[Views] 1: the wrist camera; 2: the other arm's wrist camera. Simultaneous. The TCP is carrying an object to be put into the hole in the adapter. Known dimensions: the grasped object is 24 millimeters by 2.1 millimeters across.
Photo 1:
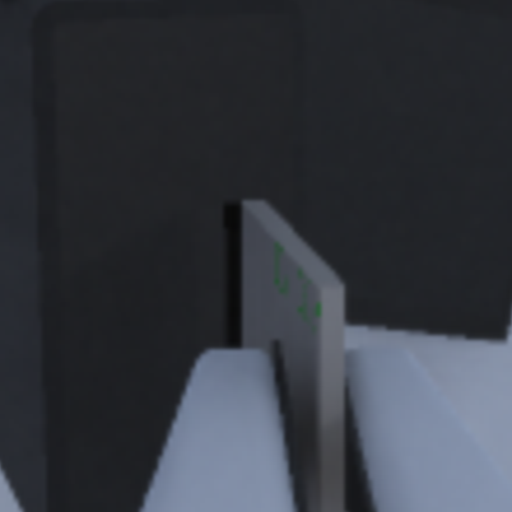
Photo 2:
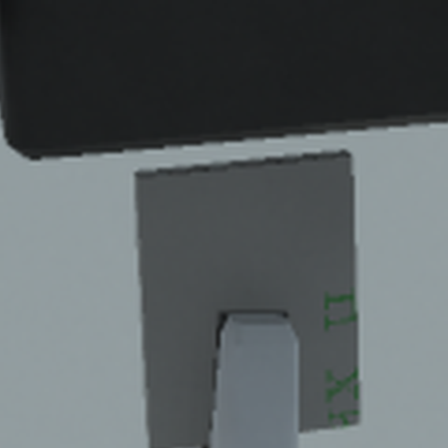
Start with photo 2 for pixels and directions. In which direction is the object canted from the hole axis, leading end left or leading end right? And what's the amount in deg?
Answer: left, 1.2°
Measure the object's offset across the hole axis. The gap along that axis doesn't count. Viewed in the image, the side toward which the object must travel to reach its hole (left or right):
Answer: Left
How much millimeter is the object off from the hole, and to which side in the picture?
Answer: 3 mm to the right
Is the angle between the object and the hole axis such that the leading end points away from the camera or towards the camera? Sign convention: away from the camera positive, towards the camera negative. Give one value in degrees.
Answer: 4.1
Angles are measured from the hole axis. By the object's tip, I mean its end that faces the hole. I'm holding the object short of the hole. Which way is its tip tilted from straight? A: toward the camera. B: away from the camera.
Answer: B
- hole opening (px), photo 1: [240, 332]
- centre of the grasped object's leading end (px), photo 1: [253, 332]
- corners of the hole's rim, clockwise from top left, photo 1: [224, 203], [254, 201], [256, 457], [227, 460]
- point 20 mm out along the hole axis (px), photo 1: [300, 393]
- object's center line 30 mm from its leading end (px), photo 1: [326, 432]
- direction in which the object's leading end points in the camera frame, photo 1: [-0.25, -0.25, 0.93]
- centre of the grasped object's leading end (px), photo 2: [244, 162]
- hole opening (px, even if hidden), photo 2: [219, 86]
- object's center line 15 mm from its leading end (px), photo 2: [249, 292]
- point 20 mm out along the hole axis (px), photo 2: [222, 257]
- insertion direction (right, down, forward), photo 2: [0.00, -0.97, -0.25]
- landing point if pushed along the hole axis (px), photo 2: [243, 87]
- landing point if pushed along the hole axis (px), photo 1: [229, 308]
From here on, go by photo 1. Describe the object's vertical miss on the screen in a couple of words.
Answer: Too far up
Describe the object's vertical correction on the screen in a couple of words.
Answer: Move it down
